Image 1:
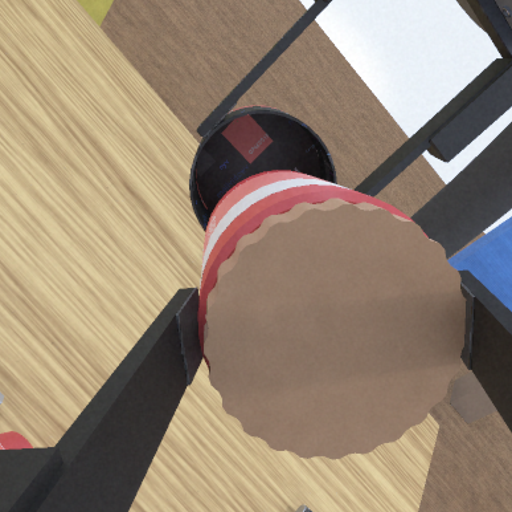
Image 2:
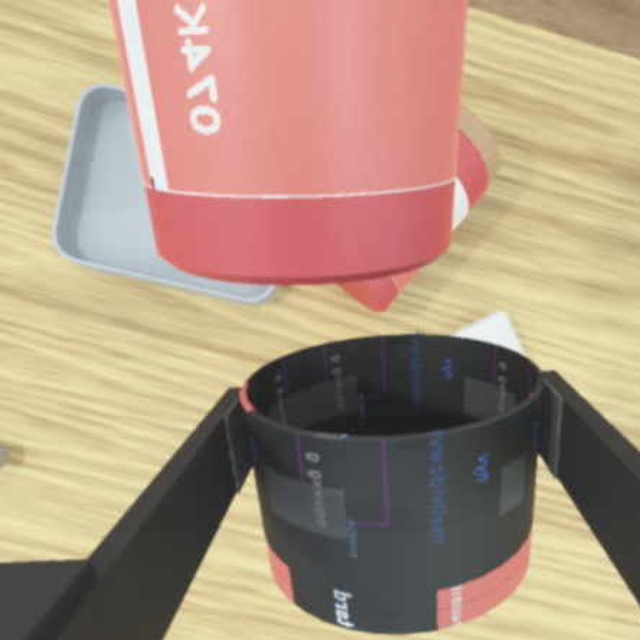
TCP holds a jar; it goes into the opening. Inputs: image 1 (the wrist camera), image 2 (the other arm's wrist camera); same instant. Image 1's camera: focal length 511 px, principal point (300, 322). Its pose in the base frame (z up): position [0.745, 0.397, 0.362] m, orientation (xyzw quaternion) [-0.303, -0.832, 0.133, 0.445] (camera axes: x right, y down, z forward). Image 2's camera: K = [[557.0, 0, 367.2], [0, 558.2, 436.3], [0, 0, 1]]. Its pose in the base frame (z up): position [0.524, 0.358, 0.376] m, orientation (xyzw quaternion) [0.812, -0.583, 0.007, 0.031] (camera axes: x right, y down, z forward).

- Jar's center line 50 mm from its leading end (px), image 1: (298, 276)
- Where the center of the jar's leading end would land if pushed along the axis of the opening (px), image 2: (319, 364)
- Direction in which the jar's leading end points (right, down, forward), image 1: [-0.16, -0.33, 0.93]

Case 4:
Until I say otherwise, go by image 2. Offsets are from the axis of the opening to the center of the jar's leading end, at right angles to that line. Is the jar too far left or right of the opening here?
left

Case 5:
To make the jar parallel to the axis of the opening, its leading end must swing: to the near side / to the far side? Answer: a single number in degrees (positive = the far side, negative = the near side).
-5.4
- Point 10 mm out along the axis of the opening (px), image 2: (387, 331)
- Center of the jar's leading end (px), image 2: (307, 248)

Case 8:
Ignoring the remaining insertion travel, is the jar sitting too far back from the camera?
Yes.

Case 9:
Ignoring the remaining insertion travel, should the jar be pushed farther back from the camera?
No.
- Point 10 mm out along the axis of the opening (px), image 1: (266, 194)
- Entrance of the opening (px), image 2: (389, 373)
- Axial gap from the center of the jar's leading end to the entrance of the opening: 27.3 mm
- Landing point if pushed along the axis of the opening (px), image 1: (274, 231)
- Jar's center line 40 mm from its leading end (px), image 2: (294, 30)
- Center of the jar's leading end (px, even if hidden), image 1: (280, 248)
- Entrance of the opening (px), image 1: (264, 190)

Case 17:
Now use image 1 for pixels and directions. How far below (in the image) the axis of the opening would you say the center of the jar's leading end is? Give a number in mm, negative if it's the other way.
19.3

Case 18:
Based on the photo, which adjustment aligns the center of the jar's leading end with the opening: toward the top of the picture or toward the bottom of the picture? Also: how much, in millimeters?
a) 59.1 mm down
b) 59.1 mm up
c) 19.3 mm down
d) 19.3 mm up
d
